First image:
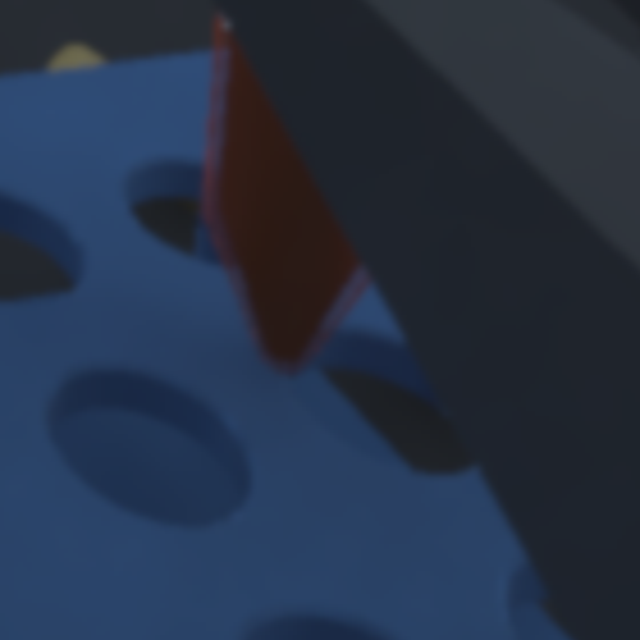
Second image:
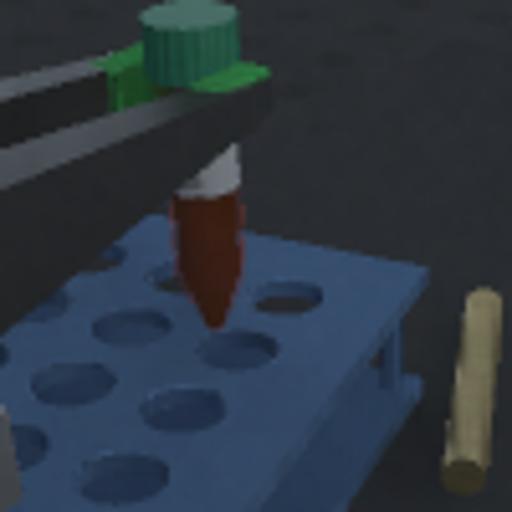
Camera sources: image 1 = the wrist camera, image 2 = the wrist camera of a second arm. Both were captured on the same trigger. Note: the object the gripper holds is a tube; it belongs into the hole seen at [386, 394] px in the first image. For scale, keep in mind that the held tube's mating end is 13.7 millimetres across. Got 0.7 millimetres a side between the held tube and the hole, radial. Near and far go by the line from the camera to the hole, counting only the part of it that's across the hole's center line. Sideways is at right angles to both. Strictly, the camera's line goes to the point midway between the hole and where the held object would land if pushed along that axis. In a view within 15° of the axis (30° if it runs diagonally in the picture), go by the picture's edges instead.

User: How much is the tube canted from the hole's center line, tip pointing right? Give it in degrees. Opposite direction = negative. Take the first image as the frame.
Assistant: 2

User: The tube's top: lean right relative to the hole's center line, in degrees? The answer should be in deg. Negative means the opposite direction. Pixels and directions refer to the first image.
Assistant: -2

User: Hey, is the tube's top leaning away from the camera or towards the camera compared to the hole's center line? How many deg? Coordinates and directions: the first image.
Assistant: towards, 2°

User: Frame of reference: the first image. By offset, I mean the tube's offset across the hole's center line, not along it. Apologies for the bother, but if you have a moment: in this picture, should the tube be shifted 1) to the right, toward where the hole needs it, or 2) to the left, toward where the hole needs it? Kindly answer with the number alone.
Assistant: 1

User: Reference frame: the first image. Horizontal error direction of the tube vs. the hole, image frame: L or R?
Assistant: L
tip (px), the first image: (281, 359)
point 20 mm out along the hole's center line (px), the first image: (418, 175)
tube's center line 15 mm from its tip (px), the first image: (294, 199)
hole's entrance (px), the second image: (237, 348)
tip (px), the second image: (215, 328)
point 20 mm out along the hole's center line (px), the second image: (234, 256)
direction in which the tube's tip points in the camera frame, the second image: [0.01, 0.87, 0.50]
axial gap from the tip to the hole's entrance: 0.6 mm
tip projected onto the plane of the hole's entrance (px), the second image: (216, 331)
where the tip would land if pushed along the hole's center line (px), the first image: (280, 365)

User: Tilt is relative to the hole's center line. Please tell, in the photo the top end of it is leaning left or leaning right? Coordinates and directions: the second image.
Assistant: left
